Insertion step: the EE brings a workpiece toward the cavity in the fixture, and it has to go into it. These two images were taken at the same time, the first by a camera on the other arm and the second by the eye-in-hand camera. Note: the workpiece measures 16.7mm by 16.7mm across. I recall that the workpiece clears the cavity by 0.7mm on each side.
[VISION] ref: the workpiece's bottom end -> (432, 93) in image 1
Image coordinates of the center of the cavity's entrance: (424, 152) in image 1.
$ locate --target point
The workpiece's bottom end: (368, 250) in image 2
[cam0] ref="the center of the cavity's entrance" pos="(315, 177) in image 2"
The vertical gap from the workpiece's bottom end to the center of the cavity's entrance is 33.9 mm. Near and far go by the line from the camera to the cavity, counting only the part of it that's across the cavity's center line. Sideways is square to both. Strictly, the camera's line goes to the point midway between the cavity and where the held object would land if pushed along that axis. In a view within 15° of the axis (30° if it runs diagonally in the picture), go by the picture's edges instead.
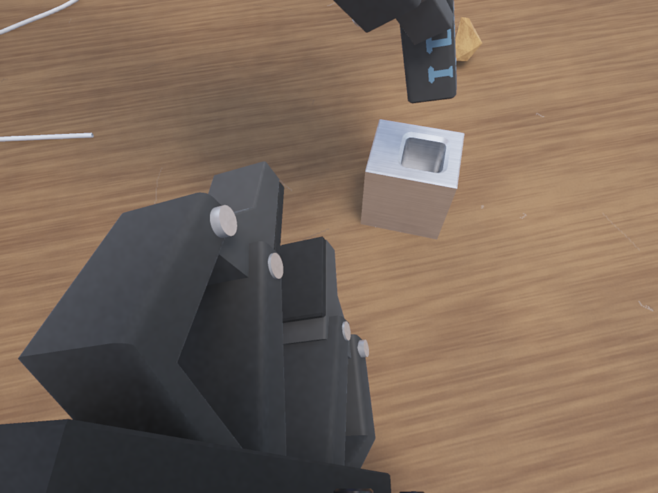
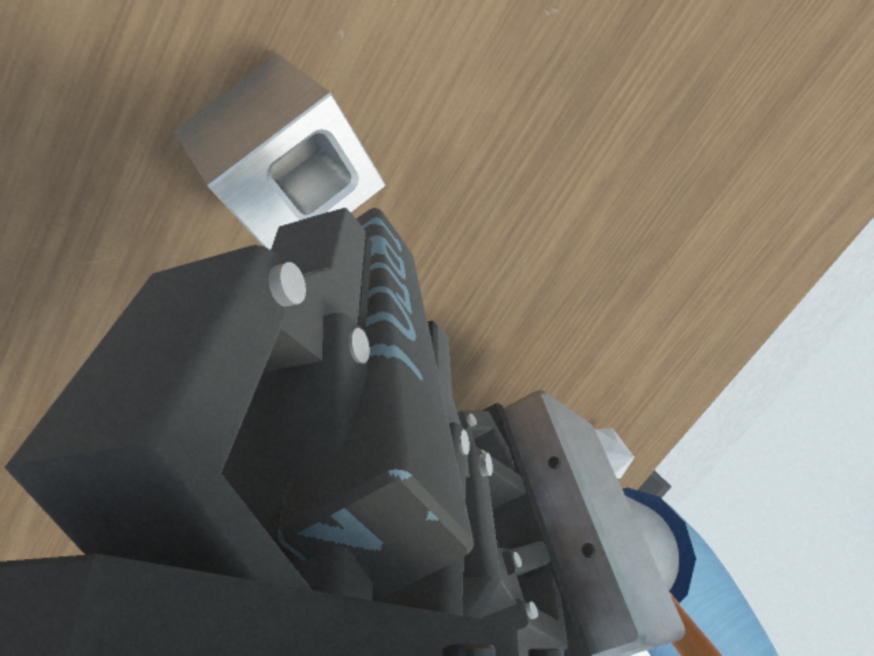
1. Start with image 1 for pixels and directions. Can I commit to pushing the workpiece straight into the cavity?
No. Swing the workpiece's rear end 17° to the right and 19° nearer to the camera, pivoting on its tip. Twist it 3° clockwise, as seen from its rear end. Move the workpiece 2 mm to the right and 4 mm further from the camera. Then guide it straight in.
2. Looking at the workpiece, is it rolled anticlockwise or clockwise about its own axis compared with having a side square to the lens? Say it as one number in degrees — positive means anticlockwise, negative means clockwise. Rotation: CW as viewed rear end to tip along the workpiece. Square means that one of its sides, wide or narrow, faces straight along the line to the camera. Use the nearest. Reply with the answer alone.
-4
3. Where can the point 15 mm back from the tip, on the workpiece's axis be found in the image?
(429, 50)
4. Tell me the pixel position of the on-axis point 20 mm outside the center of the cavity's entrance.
(433, 117)
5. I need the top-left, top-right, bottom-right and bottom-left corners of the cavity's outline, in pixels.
(406, 133), (447, 140), (443, 171), (400, 163)
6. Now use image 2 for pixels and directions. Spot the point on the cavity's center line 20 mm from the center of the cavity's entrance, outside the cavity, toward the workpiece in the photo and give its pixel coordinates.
(344, 208)
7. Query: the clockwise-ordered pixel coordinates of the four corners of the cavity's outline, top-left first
(268, 172), (324, 130), (357, 182), (306, 221)
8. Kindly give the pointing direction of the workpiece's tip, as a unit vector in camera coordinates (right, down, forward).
[-0.12, -0.51, 0.85]
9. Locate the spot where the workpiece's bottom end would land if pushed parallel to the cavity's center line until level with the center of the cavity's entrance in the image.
(315, 192)
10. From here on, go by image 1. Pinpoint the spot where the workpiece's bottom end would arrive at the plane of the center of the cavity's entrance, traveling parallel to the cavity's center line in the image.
(417, 157)
